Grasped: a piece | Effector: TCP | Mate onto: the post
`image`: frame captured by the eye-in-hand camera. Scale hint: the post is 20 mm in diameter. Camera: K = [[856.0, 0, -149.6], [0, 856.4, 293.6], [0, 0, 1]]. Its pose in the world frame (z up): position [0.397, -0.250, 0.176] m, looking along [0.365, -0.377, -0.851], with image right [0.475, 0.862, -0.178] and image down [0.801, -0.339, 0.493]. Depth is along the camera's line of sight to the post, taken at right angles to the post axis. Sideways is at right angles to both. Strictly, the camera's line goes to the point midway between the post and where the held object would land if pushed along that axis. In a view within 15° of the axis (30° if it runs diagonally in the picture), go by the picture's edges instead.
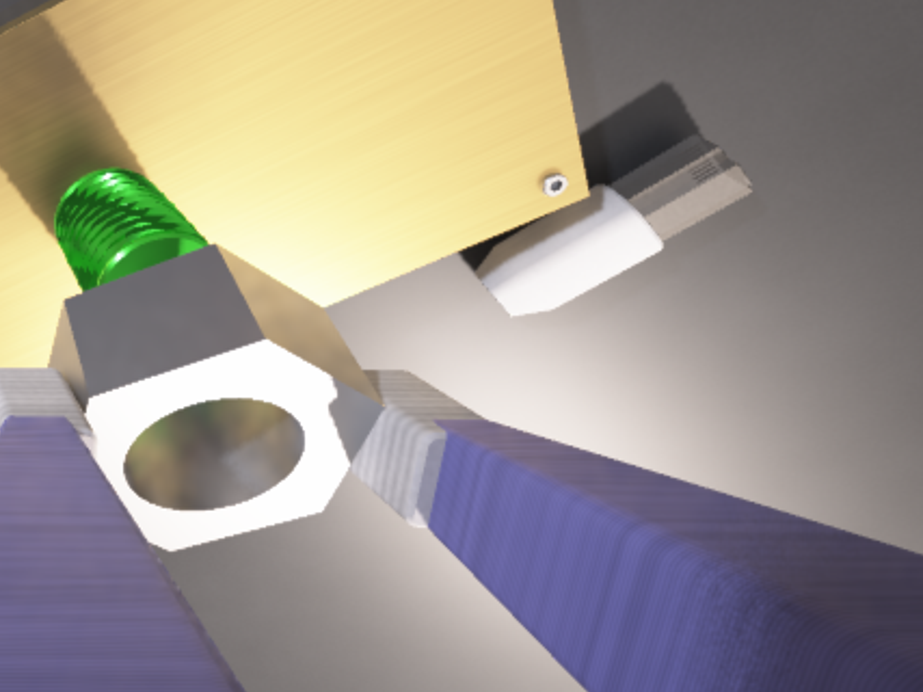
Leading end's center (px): (172, 355)
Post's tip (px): (162, 295)
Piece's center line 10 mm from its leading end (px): (195, 412)
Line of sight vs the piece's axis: 47°
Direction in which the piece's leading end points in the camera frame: [0.02, -0.64, 0.77]
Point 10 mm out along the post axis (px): (185, 327)
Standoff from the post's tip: 15 mm
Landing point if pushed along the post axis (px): (139, 304)

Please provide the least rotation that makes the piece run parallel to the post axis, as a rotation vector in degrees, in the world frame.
[-7, -13, 2]

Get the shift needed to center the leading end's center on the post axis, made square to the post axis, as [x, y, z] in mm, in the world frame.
[0.3, 3.5, -0.6]

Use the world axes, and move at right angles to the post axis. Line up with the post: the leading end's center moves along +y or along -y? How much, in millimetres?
3 mm +y

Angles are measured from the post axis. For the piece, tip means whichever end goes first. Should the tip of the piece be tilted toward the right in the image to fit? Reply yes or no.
no

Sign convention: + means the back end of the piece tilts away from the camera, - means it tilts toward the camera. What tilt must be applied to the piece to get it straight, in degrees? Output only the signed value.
-12

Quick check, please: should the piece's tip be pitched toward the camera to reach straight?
No
